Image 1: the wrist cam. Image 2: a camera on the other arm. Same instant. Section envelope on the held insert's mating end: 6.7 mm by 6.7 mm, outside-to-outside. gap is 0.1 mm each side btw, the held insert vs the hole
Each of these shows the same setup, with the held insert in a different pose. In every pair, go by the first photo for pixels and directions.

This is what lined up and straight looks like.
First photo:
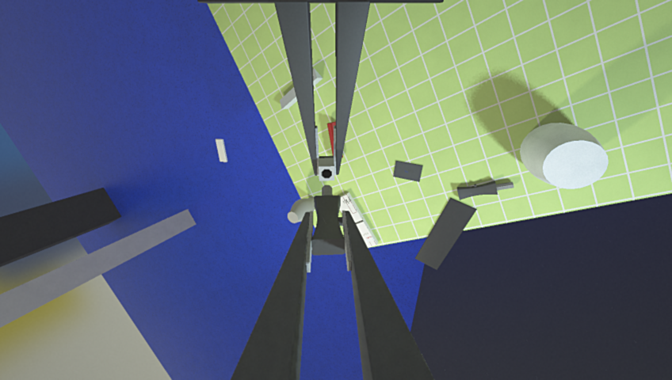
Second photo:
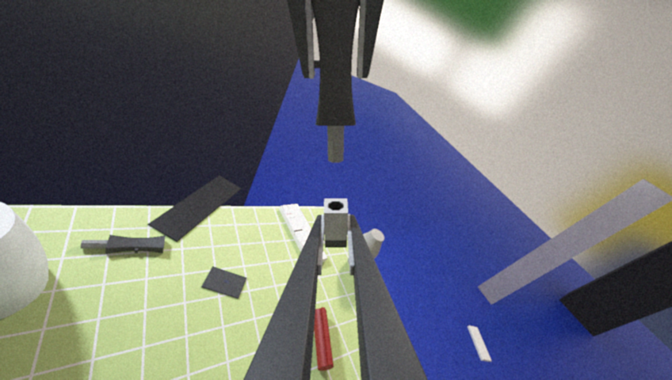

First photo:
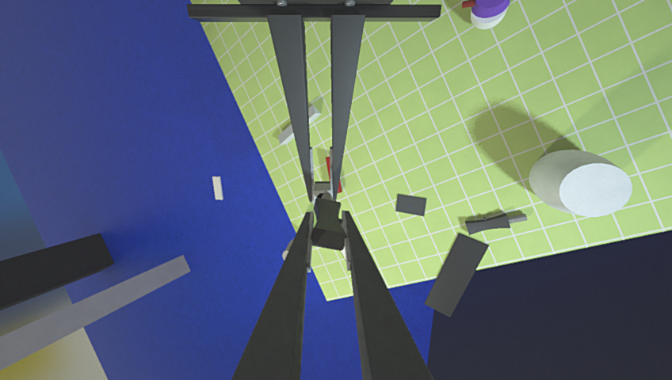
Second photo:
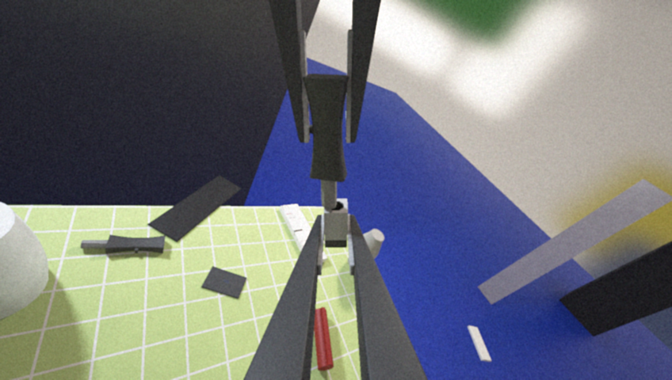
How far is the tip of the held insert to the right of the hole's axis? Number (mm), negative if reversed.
+3
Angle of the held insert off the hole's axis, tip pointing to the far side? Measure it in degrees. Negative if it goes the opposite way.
0
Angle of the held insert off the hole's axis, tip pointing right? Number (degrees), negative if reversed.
0
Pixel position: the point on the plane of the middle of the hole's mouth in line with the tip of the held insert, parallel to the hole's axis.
[327, 197]
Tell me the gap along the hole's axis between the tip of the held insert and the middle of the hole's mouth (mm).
1 mm
